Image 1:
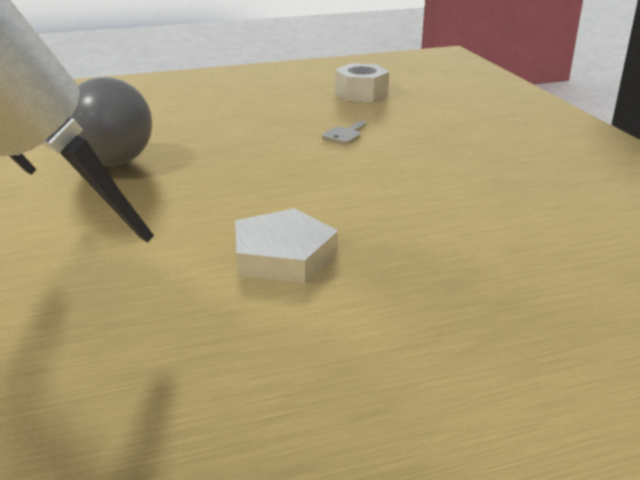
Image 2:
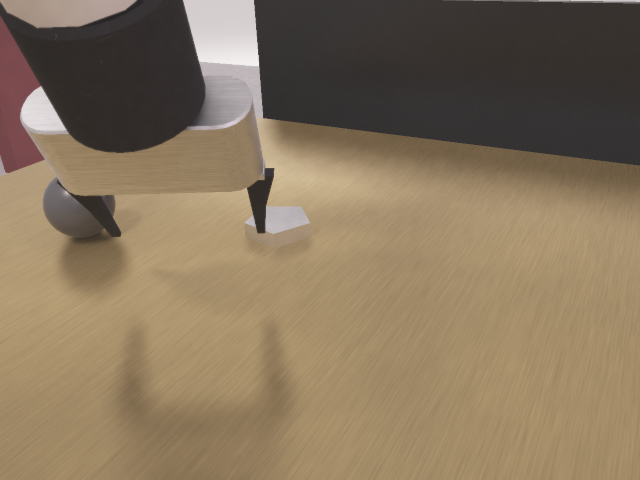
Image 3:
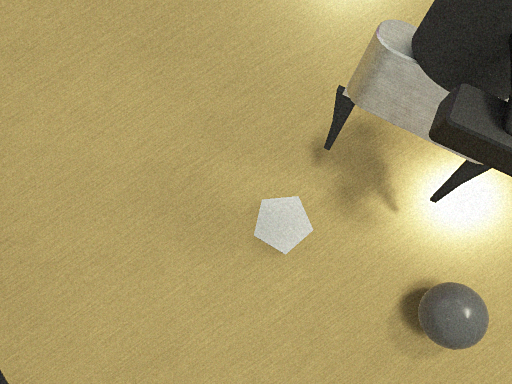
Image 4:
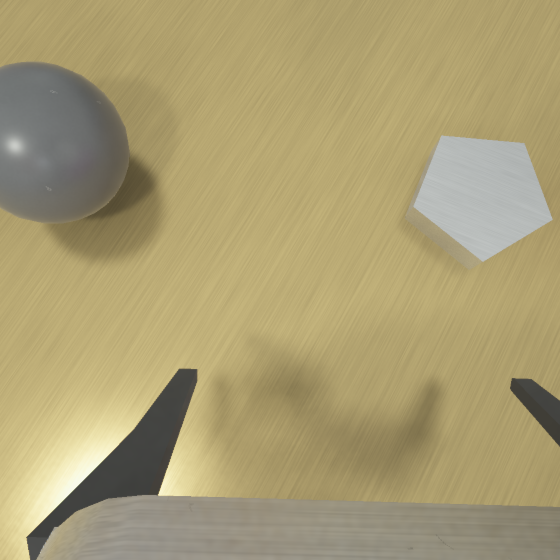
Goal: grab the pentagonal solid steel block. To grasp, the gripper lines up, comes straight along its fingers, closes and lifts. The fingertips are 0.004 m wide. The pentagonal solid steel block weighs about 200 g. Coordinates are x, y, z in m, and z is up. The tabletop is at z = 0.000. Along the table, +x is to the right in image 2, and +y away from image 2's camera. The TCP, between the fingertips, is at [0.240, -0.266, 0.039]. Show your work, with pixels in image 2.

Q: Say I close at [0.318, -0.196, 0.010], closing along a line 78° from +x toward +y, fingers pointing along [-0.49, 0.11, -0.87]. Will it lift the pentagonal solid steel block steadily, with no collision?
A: Open fingertips: [289, 249] and [317, 199]
Their height above the table: 0.010 m
Way in: clear.
The fingers overlap it by 0.004 m from their tips.
They meet a corner or a slope.
That's too steep for friction to hold.
Answer: No
